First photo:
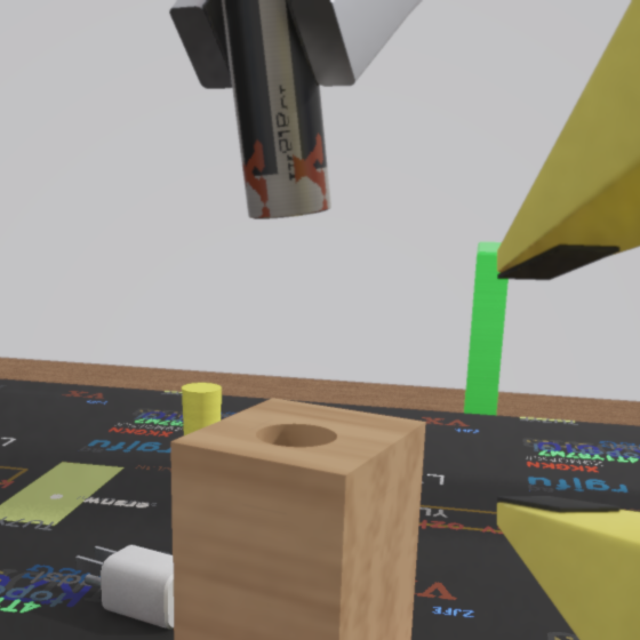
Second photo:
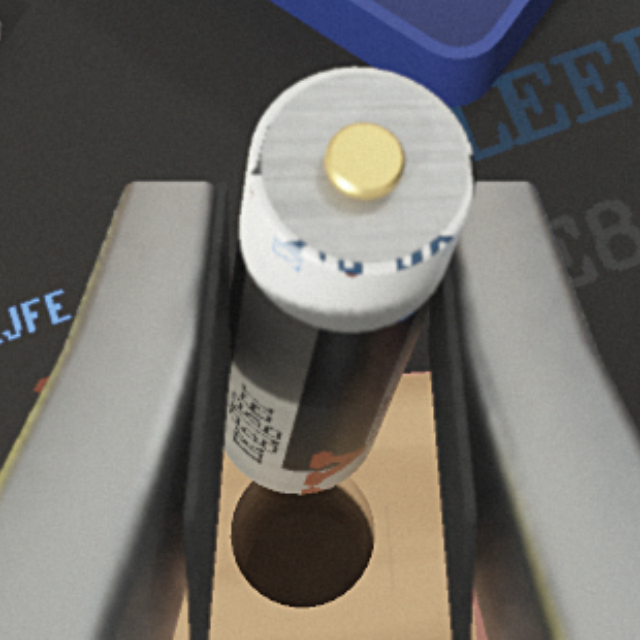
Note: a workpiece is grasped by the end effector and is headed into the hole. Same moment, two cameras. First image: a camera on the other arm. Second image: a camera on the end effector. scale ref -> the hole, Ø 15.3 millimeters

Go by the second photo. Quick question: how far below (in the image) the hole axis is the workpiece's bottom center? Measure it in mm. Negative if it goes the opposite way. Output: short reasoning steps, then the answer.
Bottom at (296, 412), hole at (302, 532)
Gap along the axis ≈ 40.2 mm
Pushed straight in, it lands at (303, 495)
Its miss has a component of 37.4 px up in the image
Scale that way ≈ 9.65 px/mm
Offset = 37.4 / 9.65 = 3.9 mm
So: -3.9
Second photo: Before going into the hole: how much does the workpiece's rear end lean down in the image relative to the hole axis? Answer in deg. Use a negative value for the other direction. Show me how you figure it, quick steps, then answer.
Bottom at (296, 412)
50 mm back along its center line: (363, 165)
If it were straight, that would be at (283, 234)
The difference has a component of 71.5 px up in the image
At about 15.38 px/mm, that's 71.5 / 15.38 = 4.6 mm
Its rear end leans asin(4.6 / 50) = 5° that way, so its bottom points down in the image
So: -5
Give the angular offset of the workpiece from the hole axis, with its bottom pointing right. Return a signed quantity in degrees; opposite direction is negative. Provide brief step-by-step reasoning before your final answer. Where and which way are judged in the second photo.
Bottom at (296, 412)
50 mm back along its center line: (363, 165)
If it were straight, that would be at (283, 234)
The difference has a component of 80.6 px right
At about 16.18 px/mm, that's 80.6 / 16.18 = 5.0 mm
Its rear end leans asin(5.0 / 50) = 6° that way, so its bottom points left
So: -6
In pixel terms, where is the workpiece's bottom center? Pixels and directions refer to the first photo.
(290, 214)
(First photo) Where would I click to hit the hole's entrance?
(296, 434)
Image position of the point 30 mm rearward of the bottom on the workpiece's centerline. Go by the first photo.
(269, 22)
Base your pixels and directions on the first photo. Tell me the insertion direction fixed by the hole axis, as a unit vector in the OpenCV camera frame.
[-0.02, 0.96, 0.29]
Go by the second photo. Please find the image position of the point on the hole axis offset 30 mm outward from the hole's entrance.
(298, 480)
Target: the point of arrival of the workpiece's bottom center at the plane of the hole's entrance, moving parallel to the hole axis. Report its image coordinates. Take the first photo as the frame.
(285, 439)
